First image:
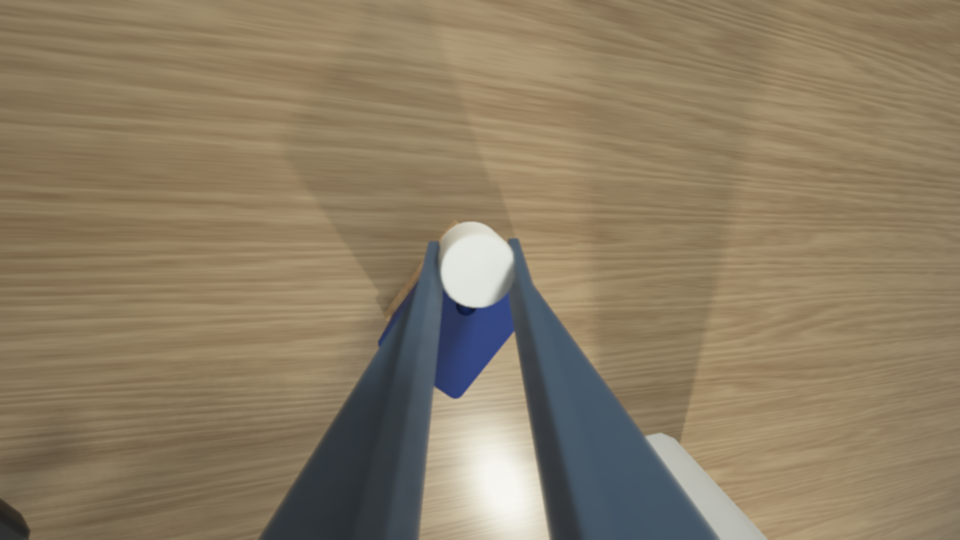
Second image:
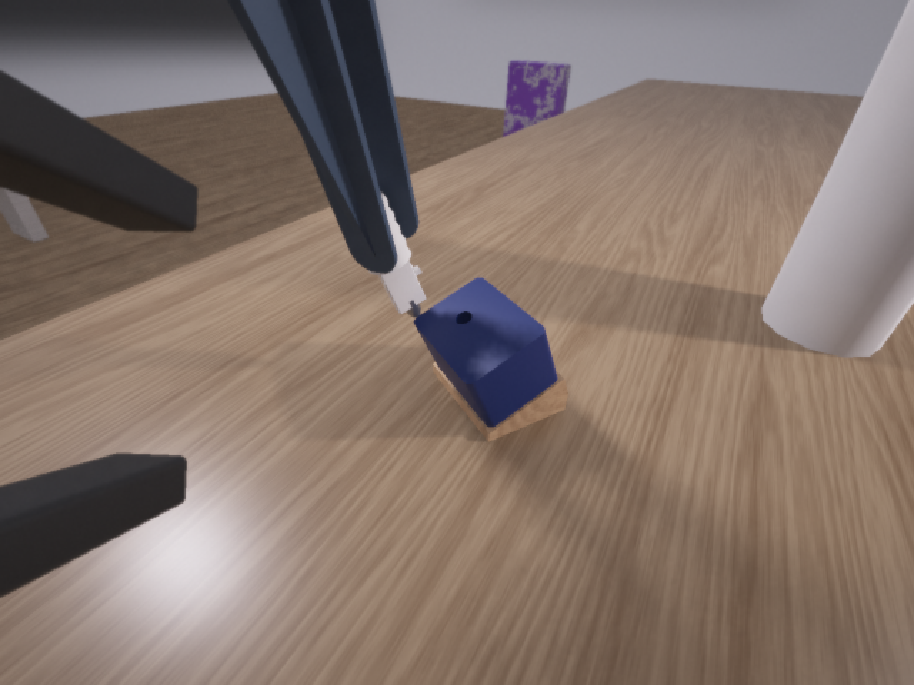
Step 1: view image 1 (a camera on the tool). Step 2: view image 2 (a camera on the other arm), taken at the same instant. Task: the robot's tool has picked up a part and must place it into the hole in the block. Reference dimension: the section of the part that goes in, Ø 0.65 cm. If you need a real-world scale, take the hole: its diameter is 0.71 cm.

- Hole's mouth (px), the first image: [466, 306]
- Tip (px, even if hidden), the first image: [464, 241]
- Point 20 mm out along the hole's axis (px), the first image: [465, 324]
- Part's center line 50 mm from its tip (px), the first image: [477, 269]
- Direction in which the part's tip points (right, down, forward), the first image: [-0.09, -0.18, 0.98]
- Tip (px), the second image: [416, 314]
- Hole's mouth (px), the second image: [463, 317]
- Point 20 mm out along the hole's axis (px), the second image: [447, 280]
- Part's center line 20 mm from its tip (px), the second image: [397, 277]
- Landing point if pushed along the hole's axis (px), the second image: [416, 315]
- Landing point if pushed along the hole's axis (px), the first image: [465, 241]

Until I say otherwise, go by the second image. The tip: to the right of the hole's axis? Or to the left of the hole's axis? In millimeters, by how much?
Left, 16.8 mm

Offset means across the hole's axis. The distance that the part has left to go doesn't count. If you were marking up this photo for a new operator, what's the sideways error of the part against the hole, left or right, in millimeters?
Left, 16.8 mm

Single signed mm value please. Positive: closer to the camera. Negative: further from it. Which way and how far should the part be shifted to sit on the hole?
14.4

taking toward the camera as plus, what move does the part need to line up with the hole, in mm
+14.4 mm

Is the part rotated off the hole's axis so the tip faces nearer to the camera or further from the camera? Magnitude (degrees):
Nearer, 4 deg

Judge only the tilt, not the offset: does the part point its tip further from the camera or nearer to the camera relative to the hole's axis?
Nearer

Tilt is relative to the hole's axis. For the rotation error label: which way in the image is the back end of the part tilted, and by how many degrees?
Right, 2°

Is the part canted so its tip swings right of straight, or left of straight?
Left
